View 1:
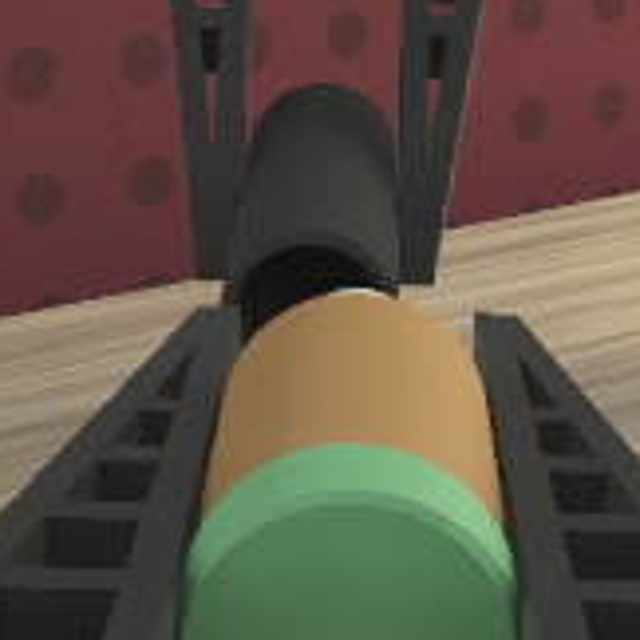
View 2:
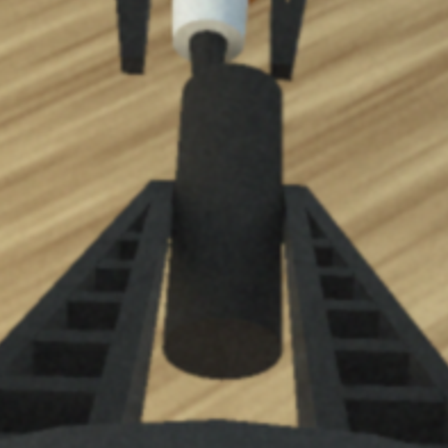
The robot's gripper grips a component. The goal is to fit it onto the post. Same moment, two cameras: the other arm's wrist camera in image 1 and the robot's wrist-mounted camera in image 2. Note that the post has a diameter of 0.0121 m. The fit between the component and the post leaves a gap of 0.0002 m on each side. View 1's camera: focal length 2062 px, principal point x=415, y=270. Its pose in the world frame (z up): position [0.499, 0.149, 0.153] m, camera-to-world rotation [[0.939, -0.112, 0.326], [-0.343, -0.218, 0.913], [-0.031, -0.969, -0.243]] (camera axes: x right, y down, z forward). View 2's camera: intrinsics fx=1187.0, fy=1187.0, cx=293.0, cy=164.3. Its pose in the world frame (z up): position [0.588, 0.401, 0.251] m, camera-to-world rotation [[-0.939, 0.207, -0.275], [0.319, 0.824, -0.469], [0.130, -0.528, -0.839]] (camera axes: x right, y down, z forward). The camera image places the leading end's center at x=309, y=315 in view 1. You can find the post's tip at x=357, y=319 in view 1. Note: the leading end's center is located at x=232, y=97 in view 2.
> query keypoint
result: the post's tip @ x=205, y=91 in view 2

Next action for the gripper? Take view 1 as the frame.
Swing the component's rear end 5 degrees away from the camera, pivoting on its leading end. Shift the component 4 mm right. Then guide it straight on.
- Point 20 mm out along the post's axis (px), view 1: x=359, y=254
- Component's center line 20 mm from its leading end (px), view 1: x=316, y=231
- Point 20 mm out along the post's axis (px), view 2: x=199, y=205
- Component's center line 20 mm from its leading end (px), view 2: x=228, y=204
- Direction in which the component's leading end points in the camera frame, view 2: [0.00, -0.77, 0.64]
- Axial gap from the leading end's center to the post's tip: 1 mm
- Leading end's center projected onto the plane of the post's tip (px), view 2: x=232, y=92
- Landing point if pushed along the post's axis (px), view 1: x=309, y=318

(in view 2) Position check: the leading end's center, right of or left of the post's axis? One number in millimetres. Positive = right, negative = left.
4
